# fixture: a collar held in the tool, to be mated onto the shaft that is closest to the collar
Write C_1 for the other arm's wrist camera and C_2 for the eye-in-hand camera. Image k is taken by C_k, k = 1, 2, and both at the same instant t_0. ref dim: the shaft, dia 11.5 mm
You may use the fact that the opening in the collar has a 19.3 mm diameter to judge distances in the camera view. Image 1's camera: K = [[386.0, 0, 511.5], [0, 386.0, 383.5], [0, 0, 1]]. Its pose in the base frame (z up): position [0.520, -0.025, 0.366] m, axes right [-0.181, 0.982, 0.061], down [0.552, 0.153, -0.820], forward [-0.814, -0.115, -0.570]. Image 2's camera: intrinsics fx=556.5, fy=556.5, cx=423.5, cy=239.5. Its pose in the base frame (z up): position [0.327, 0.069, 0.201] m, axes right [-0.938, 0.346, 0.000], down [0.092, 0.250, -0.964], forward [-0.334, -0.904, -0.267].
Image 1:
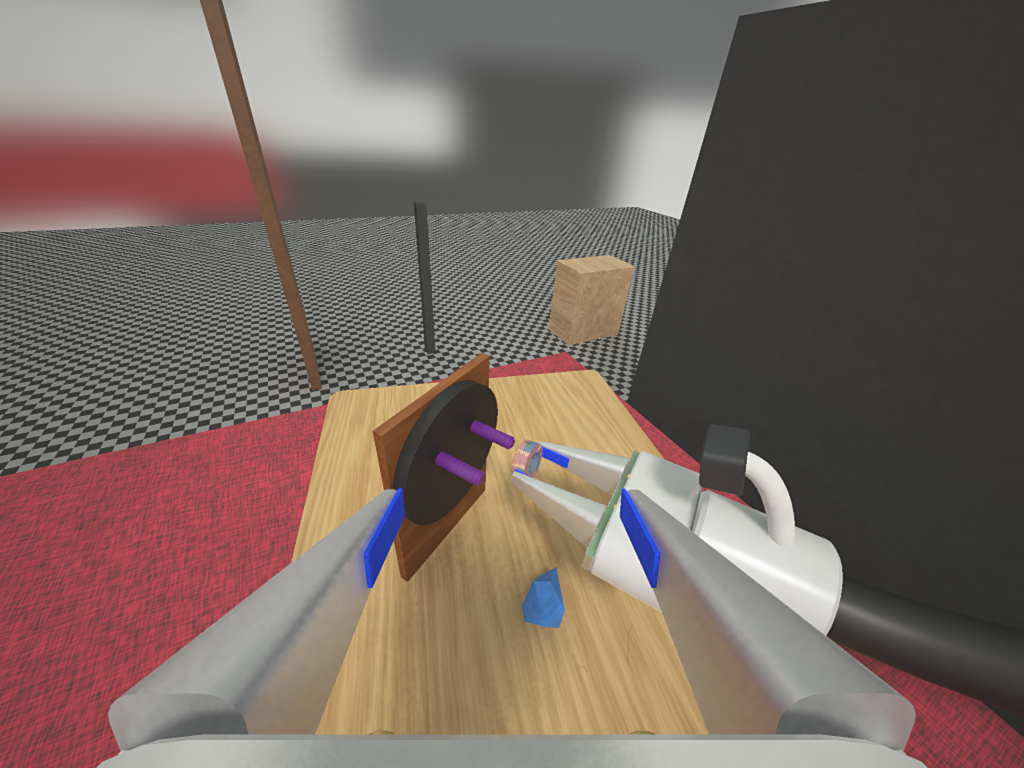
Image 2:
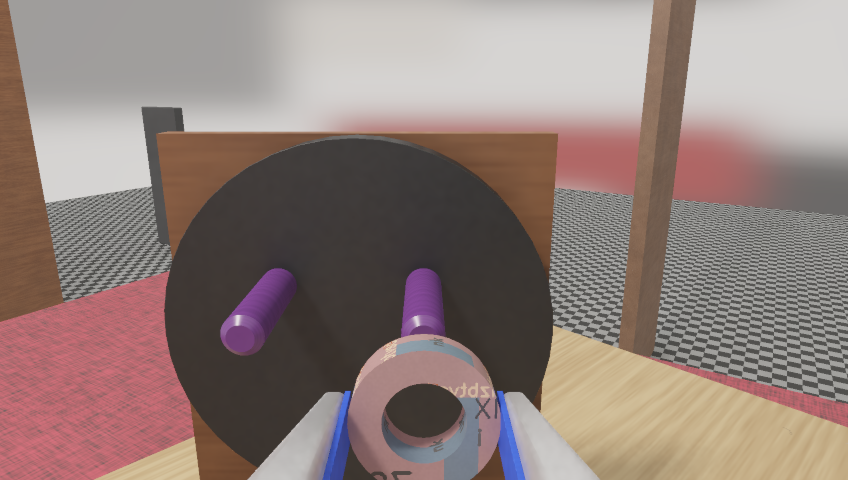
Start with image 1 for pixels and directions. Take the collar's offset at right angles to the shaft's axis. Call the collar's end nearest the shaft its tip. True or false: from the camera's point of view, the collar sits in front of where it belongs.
False

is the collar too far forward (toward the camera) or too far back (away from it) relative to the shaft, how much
too far back, 9.0 mm

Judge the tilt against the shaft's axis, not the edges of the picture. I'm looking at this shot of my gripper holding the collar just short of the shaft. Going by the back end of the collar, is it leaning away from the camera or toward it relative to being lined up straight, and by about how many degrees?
Toward the camera, 4°

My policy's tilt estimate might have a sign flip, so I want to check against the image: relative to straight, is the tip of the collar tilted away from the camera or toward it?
The tip is tilted away from the camera.

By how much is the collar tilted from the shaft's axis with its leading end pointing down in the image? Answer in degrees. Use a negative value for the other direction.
+5

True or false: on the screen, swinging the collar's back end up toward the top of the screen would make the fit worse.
True
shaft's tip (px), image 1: (512, 444)
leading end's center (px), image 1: (521, 458)
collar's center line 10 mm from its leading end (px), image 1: (531, 462)
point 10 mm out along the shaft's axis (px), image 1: (523, 448)
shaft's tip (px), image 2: (423, 338)
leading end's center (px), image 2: (423, 401)
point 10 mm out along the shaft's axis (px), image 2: (423, 357)
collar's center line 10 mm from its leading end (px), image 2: (424, 421)
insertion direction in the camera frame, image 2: [0.00, -0.27, 0.96]
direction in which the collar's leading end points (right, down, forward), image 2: [-0.01, -0.16, 0.99]
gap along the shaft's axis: 9.6 mm
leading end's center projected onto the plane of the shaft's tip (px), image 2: (423, 381)
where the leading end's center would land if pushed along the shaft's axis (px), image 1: (511, 454)

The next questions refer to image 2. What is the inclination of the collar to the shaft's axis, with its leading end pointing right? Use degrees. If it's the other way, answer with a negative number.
-1
